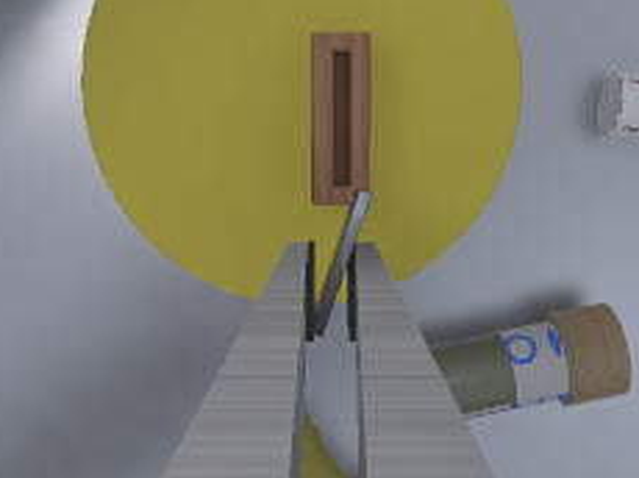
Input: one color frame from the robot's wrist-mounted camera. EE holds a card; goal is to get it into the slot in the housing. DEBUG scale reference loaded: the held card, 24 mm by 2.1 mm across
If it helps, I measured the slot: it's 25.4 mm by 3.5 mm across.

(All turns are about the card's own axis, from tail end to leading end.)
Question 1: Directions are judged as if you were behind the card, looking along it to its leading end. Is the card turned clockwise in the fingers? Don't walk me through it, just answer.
yes
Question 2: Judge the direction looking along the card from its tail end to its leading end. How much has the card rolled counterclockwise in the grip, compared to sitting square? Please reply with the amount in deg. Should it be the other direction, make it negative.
-19
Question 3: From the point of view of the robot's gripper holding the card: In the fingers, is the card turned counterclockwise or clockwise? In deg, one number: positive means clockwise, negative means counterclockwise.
+19
